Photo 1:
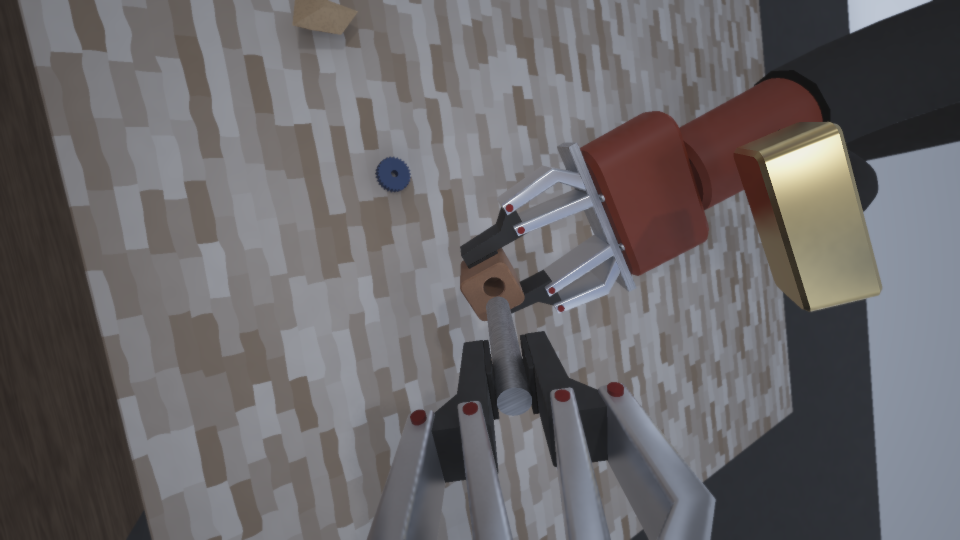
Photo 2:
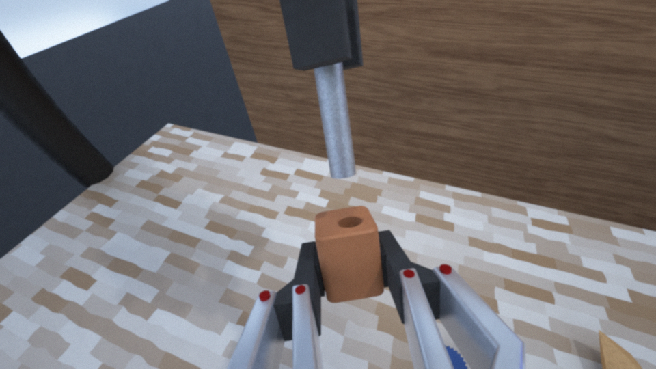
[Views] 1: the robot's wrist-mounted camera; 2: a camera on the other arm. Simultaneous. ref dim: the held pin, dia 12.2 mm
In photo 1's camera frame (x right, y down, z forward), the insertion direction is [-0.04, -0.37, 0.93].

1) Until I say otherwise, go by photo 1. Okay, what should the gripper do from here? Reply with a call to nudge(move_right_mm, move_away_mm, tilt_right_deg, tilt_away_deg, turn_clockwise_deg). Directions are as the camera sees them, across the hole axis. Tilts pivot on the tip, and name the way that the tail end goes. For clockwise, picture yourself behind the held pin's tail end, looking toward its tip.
nudge(-0.1, 0.1, 0, 0, 0)
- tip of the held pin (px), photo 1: (497, 307)
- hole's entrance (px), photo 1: (493, 287)
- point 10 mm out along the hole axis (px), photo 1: (495, 295)
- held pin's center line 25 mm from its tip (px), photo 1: (502, 332)
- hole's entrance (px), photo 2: (349, 220)
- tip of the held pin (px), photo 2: (343, 174)
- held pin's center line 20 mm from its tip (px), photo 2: (337, 132)
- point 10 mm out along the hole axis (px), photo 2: (347, 202)
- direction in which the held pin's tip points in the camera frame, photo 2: [0.15, 0.94, 0.30]
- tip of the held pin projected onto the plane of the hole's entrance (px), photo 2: (349, 221)
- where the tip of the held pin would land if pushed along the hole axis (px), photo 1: (493, 287)
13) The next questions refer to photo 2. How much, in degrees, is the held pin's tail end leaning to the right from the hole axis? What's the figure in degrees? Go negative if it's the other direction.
0
